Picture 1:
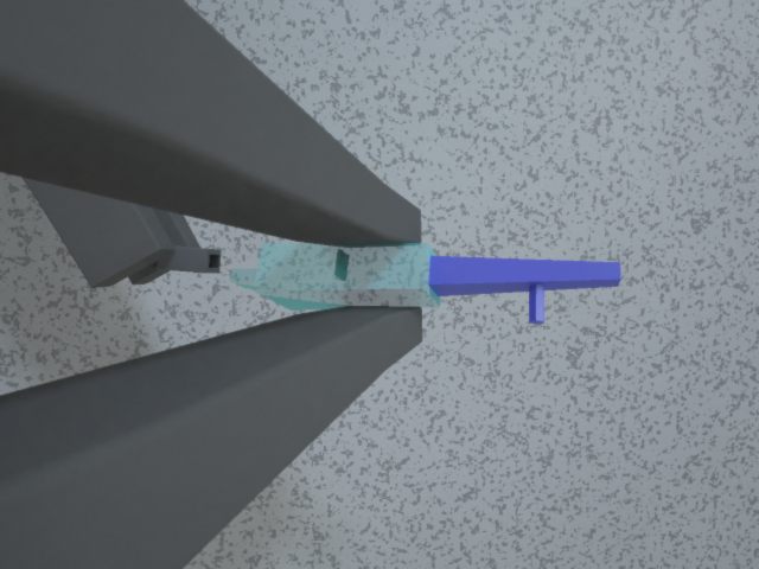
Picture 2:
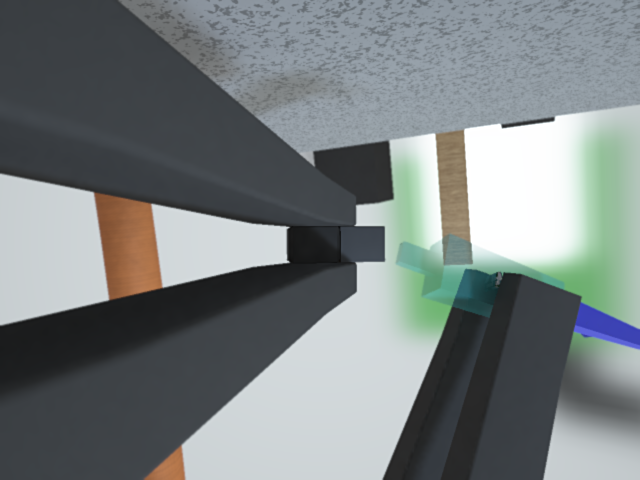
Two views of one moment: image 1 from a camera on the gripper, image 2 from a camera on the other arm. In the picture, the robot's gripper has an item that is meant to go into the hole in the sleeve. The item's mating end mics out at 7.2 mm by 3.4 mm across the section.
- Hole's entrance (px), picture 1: [214, 261]
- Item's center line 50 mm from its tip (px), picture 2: [536, 302]
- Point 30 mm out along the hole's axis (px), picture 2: [469, 242]
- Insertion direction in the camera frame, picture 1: [-1.00, -0.08, 0.00]
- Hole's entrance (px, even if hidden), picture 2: [380, 243]
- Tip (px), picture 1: [238, 278]

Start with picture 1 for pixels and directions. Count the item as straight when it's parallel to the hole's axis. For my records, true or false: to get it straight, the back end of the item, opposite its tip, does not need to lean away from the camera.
False

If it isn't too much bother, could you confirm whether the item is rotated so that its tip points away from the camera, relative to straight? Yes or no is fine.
Yes
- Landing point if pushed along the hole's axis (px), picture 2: [375, 253]

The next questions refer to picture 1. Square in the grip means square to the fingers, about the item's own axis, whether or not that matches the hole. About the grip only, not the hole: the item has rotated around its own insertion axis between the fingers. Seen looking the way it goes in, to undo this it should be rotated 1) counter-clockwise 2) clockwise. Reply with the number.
1

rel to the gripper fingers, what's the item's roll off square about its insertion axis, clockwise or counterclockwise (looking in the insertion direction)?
clockwise

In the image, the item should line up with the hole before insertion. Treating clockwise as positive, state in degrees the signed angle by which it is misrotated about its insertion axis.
+19°

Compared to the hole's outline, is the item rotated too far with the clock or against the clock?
with
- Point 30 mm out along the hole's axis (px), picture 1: [320, 270]
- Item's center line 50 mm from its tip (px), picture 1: [411, 276]
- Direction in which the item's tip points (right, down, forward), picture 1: [-0.94, 0.01, 0.35]

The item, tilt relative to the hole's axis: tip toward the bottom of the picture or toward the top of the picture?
Down

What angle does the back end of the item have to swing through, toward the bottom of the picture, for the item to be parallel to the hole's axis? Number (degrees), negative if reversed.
5
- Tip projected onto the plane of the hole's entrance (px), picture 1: [209, 276]
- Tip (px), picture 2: [399, 252]

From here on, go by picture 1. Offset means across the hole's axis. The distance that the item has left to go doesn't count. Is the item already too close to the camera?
Yes

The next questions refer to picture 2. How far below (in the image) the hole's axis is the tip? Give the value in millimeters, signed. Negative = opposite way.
2.8

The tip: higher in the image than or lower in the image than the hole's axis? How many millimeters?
Lower, 2.8 mm
